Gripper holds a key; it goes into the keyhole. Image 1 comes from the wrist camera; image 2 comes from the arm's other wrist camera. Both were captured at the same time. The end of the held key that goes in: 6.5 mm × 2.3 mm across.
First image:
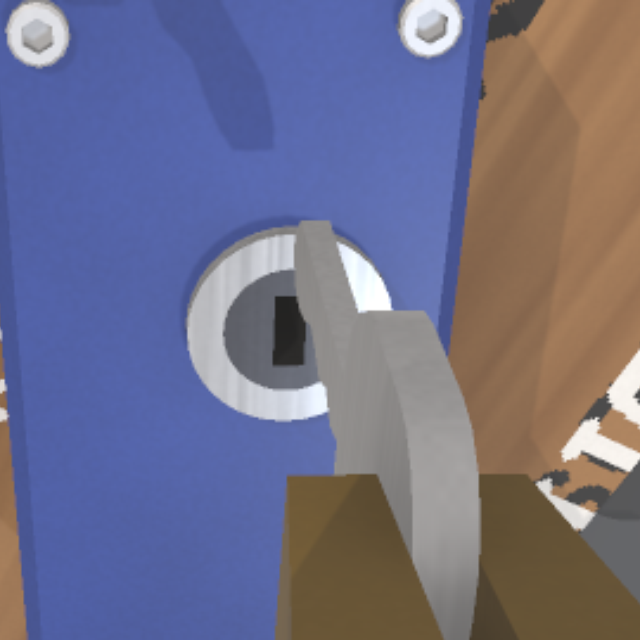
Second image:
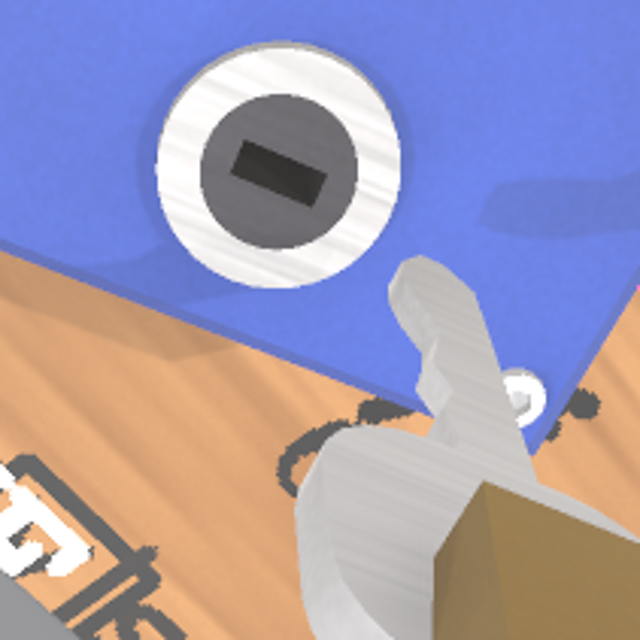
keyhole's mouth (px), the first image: [289, 331]
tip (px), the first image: [308, 243]
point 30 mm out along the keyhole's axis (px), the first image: [329, 508]
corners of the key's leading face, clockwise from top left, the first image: [295, 232], [322, 232], [321, 254], [293, 254]
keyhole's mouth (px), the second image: [278, 173]
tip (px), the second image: [424, 272]
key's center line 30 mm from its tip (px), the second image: [479, 471]
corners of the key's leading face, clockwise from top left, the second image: [420, 254], [443, 264], [428, 290], [406, 281]
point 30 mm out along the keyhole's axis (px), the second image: [296, 341]
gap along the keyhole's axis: 7.8 mm
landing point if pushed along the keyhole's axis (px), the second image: [413, 233]
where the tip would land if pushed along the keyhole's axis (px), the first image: [298, 208]
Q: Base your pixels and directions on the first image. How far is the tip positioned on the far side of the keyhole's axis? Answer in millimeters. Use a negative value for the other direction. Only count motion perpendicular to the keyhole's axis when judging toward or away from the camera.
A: -11.6
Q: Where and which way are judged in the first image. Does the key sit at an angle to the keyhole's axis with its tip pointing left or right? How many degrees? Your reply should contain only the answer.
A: 0.0°
